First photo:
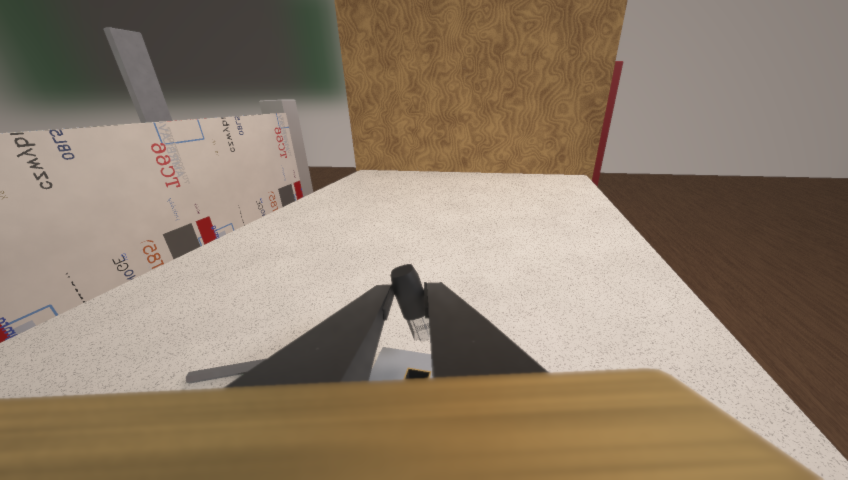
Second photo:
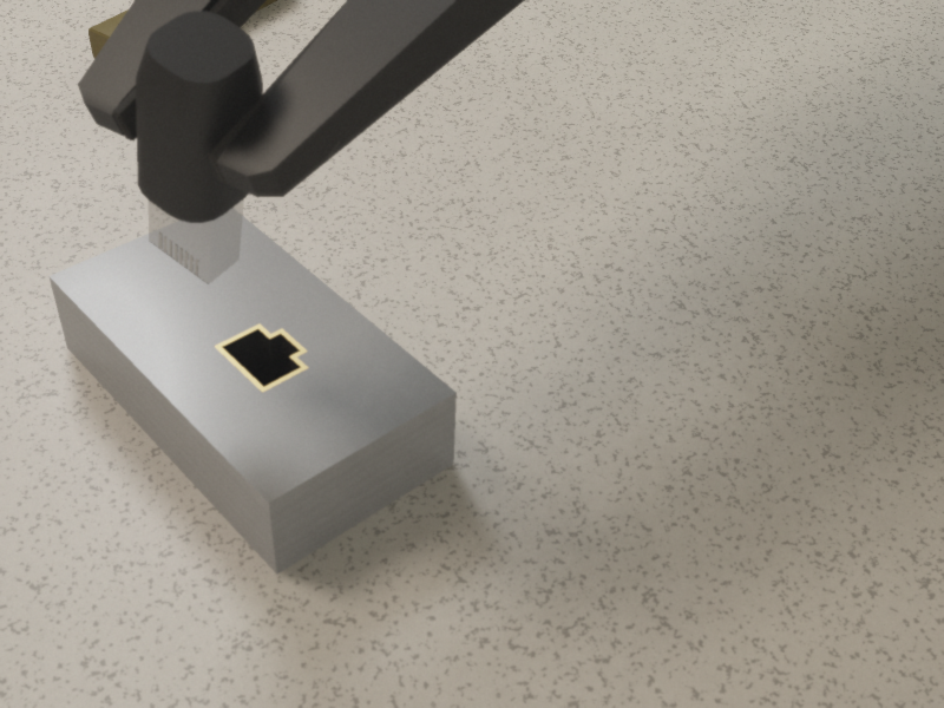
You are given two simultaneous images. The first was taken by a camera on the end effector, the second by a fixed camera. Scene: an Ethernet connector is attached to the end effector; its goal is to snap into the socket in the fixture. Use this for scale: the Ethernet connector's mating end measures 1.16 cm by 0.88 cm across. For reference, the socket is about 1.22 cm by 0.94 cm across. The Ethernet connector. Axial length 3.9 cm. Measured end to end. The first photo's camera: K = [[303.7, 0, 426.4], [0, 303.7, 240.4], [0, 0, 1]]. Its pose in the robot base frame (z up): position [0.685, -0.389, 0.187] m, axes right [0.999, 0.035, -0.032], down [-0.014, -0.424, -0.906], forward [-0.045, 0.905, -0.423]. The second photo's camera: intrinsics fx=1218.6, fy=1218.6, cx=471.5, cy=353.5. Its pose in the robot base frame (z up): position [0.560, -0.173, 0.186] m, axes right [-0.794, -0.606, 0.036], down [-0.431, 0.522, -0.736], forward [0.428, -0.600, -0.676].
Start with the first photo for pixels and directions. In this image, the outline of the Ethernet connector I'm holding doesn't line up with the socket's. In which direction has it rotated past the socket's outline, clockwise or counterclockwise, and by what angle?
Counterclockwise, 14.9°.
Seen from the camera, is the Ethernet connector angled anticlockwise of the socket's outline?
Yes
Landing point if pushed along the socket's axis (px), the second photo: (211, 365)
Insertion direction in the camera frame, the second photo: [-0.04, 0.74, 0.68]
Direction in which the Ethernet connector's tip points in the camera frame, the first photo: [0.29, 0.89, 0.34]
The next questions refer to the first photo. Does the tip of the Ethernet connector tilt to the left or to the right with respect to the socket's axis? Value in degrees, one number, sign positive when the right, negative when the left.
+14.6
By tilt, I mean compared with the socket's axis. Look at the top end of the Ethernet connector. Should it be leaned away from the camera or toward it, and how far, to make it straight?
Toward the camera, 4.8 degrees
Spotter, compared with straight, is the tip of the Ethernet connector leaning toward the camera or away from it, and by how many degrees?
Toward the camera, 4.8°
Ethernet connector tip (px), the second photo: (194, 251)
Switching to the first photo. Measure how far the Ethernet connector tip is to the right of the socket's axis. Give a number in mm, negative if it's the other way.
+5.3
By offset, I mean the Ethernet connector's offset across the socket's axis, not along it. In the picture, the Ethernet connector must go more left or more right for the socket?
More left
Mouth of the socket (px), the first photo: (417, 375)
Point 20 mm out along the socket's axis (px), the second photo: (250, 259)
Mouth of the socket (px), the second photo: (261, 357)
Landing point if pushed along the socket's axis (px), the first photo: (426, 366)
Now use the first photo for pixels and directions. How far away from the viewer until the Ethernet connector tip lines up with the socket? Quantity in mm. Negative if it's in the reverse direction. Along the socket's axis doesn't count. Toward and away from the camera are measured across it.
-6.1
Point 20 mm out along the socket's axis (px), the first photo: (415, 348)
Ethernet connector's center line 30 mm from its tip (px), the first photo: (407, 286)
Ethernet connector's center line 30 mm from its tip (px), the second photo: (199, 102)
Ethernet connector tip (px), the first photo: (425, 334)
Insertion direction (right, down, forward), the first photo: [0.03, 0.91, 0.42]
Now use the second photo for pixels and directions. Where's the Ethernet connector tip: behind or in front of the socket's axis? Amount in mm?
In front, 0.6 mm
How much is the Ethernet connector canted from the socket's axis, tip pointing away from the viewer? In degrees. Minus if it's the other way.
+13.8
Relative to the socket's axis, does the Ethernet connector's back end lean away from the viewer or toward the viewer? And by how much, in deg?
Toward, 13.8 deg
